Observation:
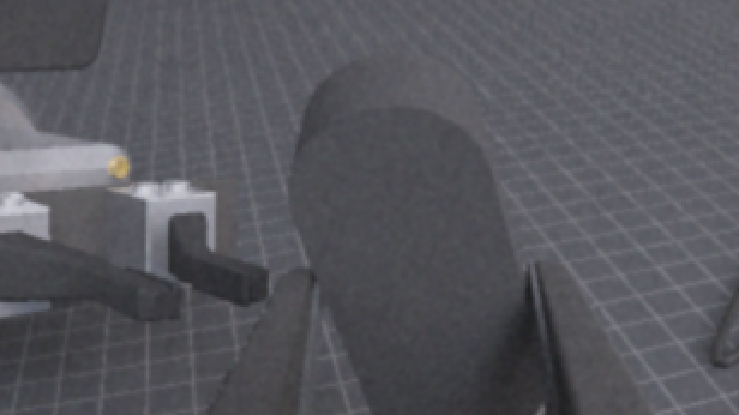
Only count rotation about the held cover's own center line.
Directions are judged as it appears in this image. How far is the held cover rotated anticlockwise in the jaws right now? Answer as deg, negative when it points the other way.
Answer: 14.3
